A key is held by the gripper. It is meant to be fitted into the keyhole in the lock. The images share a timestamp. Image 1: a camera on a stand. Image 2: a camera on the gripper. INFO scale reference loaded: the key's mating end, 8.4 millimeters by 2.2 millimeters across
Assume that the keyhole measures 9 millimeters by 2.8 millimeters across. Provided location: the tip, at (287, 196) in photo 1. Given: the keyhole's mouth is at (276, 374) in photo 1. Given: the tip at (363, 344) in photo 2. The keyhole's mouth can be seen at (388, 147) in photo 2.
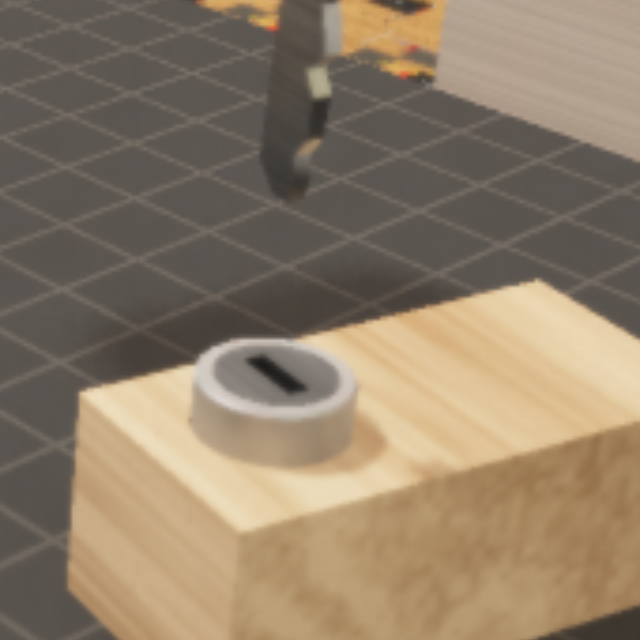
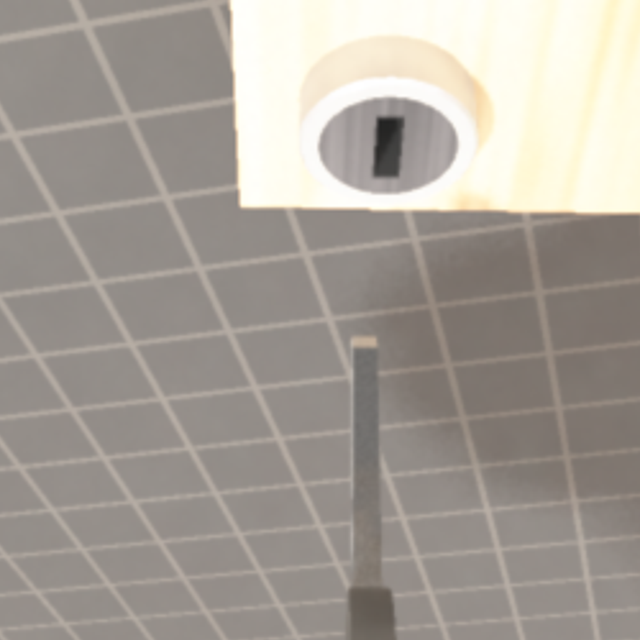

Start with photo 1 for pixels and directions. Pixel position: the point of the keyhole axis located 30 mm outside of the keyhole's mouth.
(305, 128)

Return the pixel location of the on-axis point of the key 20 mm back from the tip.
(312, 19)

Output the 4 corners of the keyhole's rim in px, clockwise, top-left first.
(242, 359), (263, 354), (310, 390), (289, 395)

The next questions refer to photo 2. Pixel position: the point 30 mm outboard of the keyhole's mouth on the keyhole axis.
(395, 394)

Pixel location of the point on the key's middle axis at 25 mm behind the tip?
(366, 602)

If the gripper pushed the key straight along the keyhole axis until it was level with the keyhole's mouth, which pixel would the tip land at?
(361, 158)

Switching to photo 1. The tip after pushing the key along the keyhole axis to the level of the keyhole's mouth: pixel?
(265, 386)

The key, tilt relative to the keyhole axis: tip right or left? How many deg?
Left, 1°

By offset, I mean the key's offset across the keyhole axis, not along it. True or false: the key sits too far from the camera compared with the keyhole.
False

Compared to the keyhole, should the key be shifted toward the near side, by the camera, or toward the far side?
Toward the far side, 3.0 mm.

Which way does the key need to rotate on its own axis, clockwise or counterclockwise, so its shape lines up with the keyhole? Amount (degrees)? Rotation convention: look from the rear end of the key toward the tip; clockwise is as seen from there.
0°

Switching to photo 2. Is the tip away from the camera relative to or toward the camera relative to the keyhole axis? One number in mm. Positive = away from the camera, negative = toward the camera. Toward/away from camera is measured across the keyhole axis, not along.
+1.6

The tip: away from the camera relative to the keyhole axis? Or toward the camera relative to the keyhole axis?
Away
